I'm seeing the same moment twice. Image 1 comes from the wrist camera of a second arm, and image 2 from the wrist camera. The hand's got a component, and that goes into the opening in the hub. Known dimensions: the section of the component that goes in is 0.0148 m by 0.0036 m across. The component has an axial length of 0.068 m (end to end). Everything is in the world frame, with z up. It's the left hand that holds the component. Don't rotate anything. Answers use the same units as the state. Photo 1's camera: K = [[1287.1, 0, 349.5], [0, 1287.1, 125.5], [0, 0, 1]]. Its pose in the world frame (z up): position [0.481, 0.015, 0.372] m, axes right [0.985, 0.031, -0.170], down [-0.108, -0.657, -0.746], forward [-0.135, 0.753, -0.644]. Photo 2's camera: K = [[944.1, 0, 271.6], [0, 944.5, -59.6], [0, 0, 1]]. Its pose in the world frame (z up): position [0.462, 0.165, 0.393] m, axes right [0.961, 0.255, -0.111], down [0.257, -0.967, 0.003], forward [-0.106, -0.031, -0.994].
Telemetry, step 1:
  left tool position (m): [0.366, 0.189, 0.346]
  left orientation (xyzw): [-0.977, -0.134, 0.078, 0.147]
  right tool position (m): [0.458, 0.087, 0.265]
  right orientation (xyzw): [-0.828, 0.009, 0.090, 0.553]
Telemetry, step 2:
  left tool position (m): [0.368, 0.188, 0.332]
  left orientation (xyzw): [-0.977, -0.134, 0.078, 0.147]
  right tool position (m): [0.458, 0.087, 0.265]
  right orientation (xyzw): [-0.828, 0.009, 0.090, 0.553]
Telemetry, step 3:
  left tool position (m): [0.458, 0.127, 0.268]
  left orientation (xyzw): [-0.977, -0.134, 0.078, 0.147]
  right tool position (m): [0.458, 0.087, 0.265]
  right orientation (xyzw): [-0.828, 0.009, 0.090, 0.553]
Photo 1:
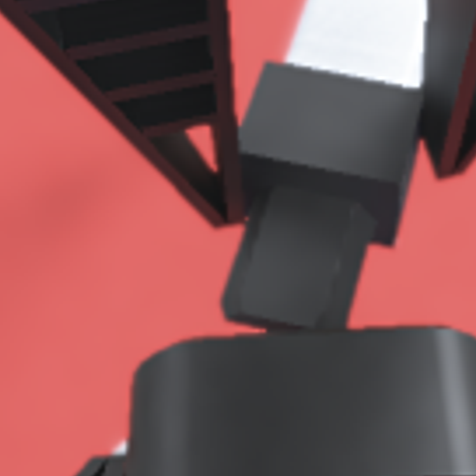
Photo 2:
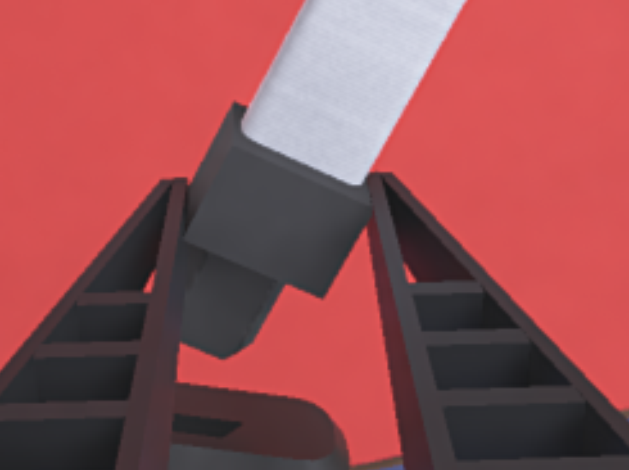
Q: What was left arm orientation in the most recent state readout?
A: [-0.977, -0.134, 0.078, 0.147]
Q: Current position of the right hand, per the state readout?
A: [0.458, 0.087, 0.265]
